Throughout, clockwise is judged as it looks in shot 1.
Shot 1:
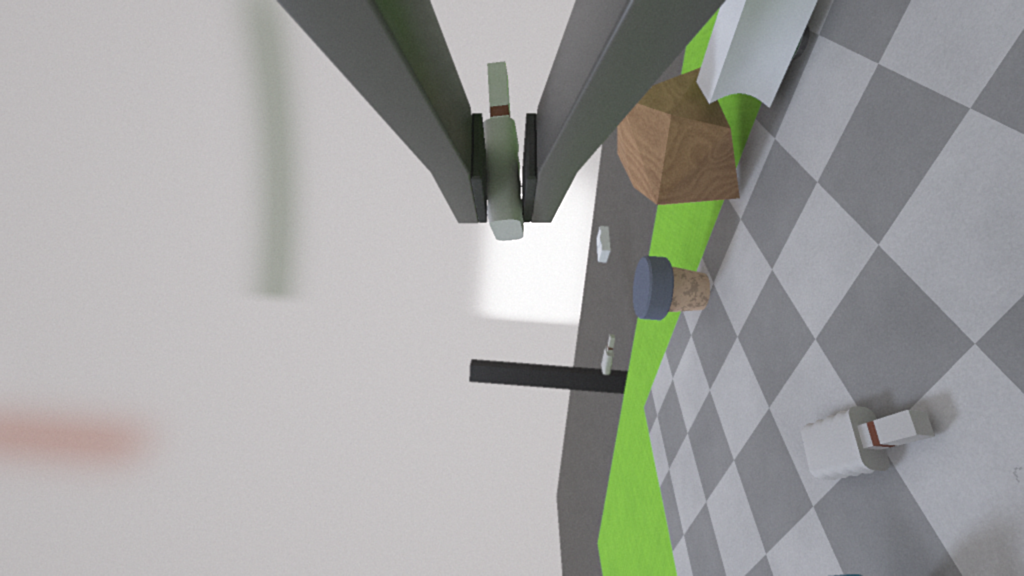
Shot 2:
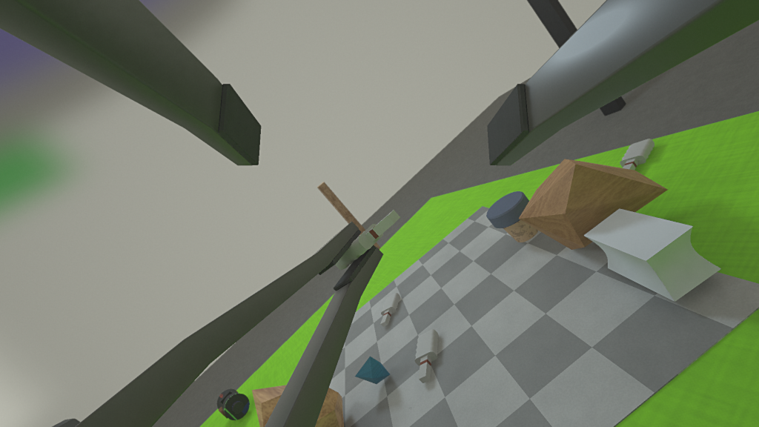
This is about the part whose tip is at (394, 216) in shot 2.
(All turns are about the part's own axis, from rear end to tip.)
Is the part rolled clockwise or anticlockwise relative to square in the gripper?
Anticlockwise
